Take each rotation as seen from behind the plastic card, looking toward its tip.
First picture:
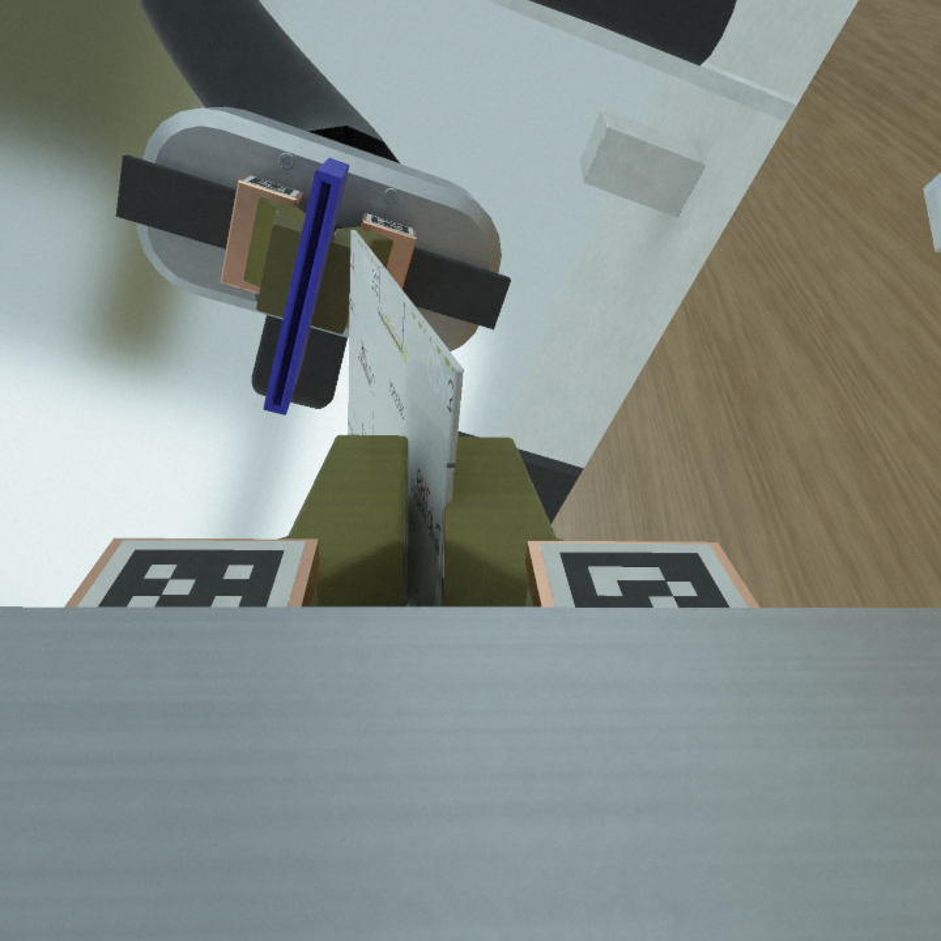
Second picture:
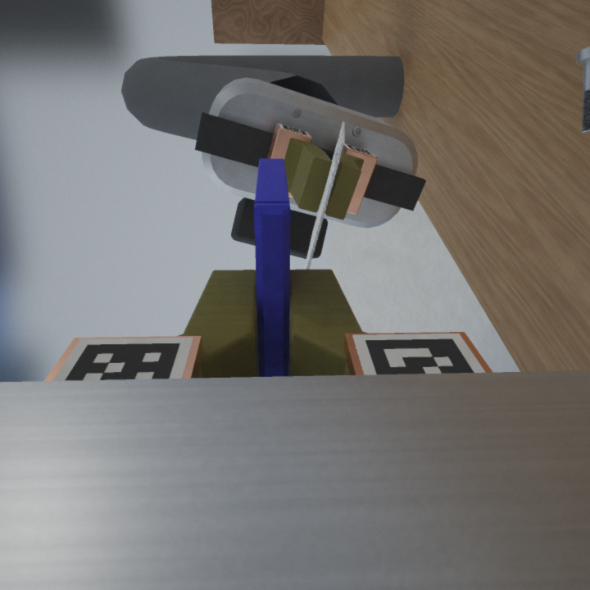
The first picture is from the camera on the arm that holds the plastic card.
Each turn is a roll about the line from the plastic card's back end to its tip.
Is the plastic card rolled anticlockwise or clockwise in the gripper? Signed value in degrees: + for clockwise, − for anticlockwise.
3.0
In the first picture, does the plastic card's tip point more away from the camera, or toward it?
Away
